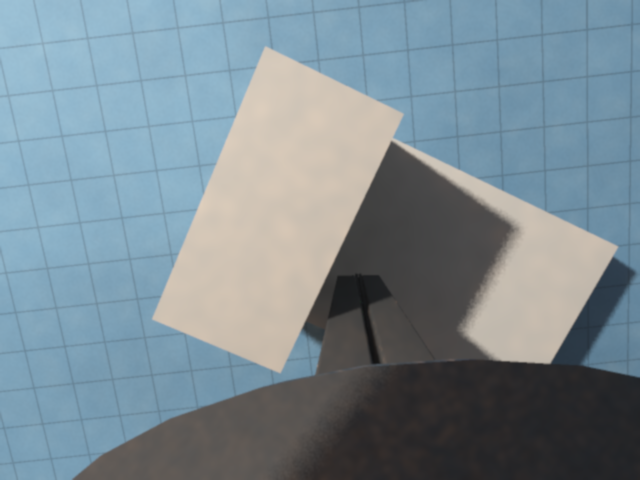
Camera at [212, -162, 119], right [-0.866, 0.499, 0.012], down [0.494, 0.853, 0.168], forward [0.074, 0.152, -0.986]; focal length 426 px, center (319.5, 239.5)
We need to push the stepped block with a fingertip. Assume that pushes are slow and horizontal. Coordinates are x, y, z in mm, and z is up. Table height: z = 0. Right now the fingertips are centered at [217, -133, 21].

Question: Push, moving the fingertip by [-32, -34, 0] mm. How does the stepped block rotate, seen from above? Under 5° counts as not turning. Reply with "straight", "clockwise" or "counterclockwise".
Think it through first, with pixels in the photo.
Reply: The push goes from [357, 286] to [408, 86].
In the photo, it goes mostly up.
The center of mass is at [362, 240]. Projected to the push's height, it's at [365, 244].
The push's line passes through the center of mass.
Pushing up, through the center of mass, slides it with almost no turn.
Answer: straight
